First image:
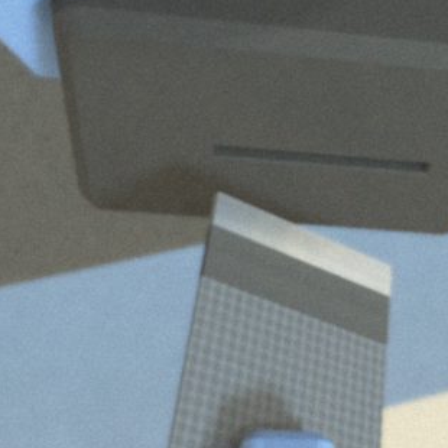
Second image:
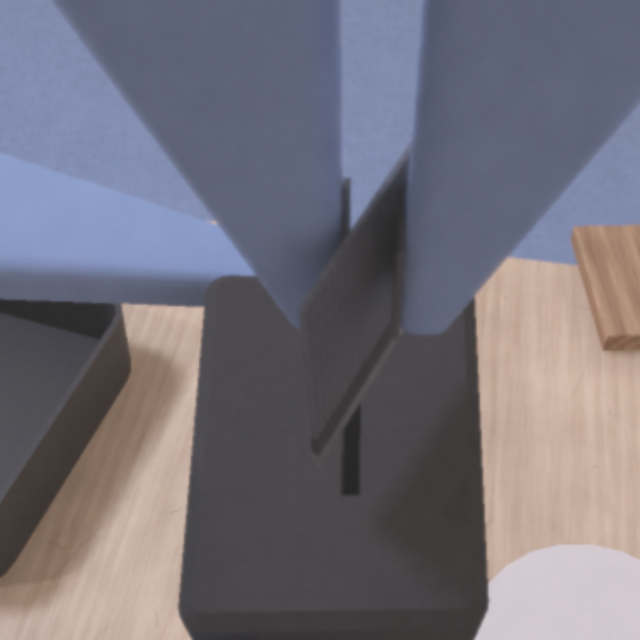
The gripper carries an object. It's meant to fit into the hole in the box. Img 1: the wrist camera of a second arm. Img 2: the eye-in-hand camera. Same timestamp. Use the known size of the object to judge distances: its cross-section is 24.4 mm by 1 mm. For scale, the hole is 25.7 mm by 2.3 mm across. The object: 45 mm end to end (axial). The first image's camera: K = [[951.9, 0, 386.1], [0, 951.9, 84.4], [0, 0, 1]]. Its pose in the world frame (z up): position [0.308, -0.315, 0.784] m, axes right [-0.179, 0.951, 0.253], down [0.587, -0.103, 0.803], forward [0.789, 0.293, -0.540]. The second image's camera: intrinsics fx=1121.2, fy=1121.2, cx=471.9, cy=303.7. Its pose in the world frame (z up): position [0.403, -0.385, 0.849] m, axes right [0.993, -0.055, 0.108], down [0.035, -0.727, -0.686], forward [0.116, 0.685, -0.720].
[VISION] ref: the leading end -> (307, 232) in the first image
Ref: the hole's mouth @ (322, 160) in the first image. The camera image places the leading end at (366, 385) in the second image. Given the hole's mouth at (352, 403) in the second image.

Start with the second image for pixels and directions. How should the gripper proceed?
Swing the object's rear end 3° away from the viewer, pivoting on its leading end. Twist it 30° anticlockwise, as seen from its rear end. Shift the object 0.17 cm to the left and 0.13 cm away from the viewer. Then slide it straight in.

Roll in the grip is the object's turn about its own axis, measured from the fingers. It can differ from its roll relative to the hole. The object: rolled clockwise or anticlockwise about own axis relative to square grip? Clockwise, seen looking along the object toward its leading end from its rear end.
Clockwise

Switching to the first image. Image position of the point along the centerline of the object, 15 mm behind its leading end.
(293, 357)

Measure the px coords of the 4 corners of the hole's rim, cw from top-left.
(214, 146), (429, 164), (425, 174), (213, 156)

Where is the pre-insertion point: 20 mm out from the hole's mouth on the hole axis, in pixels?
(316, 317)

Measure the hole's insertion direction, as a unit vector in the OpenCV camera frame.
[-0.01, -0.79, 0.61]

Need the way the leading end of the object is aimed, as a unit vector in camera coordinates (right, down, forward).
[0.05, -0.78, 0.62]

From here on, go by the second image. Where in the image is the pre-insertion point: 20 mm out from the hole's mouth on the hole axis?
(353, 336)

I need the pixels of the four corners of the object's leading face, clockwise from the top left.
(408, 310), (414, 313), (320, 465), (313, 462)

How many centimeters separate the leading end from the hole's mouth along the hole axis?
0.89 cm

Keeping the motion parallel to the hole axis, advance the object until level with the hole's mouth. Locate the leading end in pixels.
(365, 412)

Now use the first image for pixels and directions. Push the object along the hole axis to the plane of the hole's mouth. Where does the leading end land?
(310, 167)
